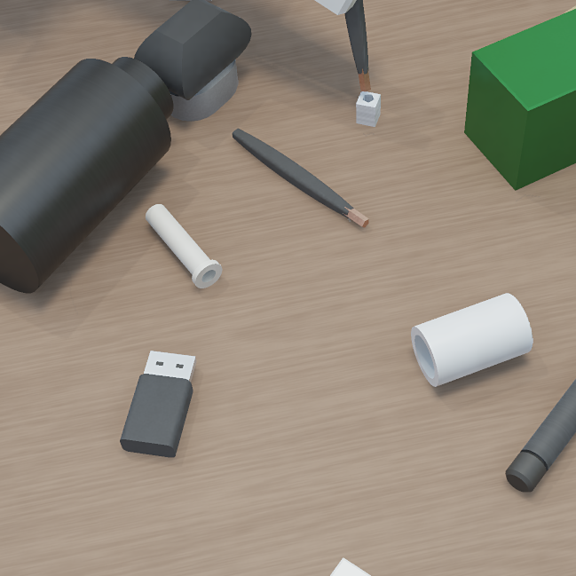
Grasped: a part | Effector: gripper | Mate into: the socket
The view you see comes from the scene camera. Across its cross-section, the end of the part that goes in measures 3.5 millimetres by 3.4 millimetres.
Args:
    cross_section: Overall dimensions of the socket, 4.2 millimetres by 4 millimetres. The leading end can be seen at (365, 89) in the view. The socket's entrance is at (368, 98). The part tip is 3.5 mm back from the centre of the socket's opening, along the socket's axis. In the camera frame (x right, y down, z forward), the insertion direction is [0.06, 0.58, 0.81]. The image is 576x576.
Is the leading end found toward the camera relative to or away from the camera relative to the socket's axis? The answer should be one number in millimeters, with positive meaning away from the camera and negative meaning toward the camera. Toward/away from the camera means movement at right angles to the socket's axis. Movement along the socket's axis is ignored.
0.6

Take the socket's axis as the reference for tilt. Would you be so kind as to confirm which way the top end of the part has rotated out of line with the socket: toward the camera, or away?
Away

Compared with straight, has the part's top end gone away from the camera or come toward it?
Away

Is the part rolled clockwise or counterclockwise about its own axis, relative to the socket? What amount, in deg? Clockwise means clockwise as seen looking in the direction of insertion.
Hard to tell from this view: probably between 12.0° clockwise and 21.0° counterclockwise. I'd look again from closer, or from another side.
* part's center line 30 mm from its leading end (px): (353, 8)
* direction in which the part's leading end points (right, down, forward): [0.18, 0.78, 0.60]
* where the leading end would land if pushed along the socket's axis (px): (365, 97)
